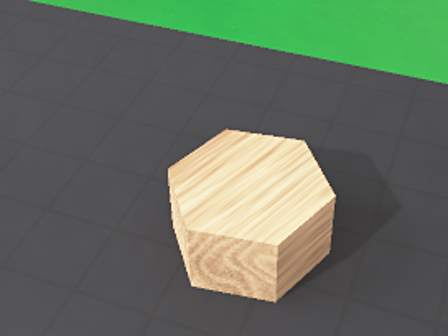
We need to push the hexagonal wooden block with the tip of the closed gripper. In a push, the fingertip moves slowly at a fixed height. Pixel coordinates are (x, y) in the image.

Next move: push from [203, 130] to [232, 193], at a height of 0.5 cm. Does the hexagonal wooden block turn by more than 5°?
No.
